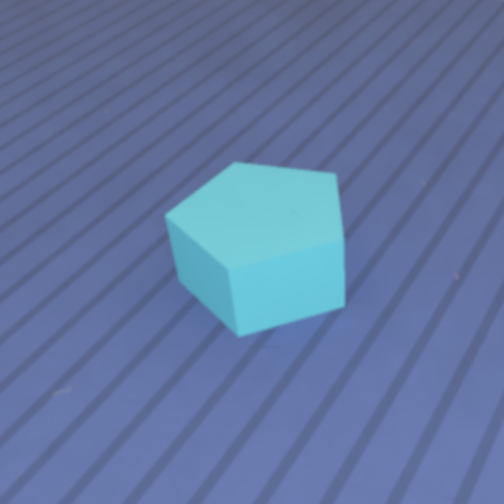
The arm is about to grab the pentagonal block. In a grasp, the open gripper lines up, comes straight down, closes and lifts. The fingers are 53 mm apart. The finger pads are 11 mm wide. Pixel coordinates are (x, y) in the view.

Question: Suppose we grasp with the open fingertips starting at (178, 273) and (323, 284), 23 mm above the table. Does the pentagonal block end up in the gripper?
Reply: No.
